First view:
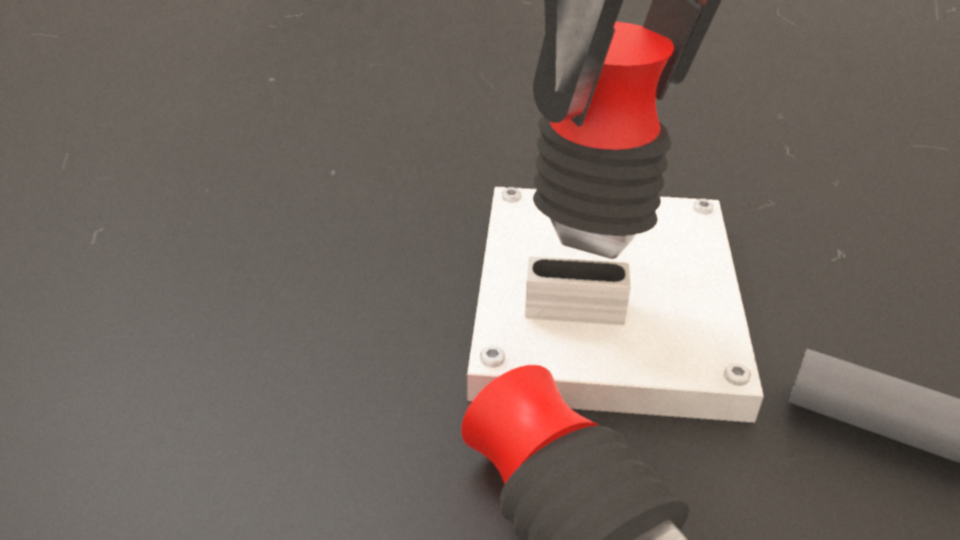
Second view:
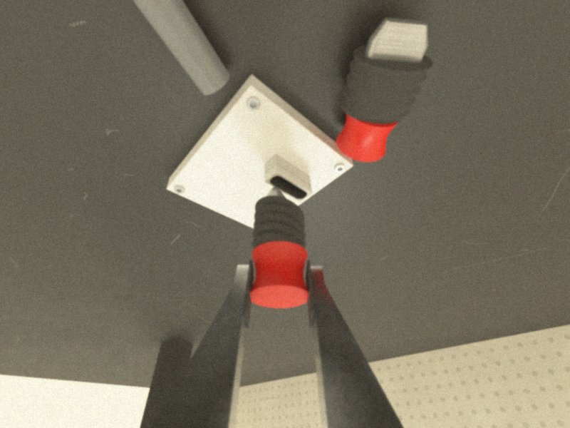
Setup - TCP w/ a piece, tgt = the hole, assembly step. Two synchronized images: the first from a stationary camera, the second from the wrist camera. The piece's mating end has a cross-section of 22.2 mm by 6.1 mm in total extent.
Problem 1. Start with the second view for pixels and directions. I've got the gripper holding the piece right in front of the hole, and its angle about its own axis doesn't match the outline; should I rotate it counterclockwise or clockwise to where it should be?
Rotate it 20° counterclockwise.
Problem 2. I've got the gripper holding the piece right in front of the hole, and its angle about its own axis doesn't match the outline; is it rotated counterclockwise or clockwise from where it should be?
It's rotated 20° clockwise from where it should be.
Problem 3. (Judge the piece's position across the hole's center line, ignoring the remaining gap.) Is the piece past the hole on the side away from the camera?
Yes
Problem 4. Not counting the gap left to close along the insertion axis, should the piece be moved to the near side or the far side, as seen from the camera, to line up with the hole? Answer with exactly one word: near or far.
near
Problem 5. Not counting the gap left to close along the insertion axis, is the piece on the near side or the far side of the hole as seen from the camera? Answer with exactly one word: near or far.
far
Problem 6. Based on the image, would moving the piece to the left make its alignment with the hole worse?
Yes
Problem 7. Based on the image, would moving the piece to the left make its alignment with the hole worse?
Yes
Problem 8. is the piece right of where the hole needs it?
no
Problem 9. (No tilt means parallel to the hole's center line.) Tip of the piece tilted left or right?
Right
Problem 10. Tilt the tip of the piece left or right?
Left
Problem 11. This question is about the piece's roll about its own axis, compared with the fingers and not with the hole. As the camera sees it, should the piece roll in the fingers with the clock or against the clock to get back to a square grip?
with the clock
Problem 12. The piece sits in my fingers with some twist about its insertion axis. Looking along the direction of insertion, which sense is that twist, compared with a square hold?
Counterclockwise
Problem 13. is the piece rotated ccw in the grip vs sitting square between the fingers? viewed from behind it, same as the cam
yes
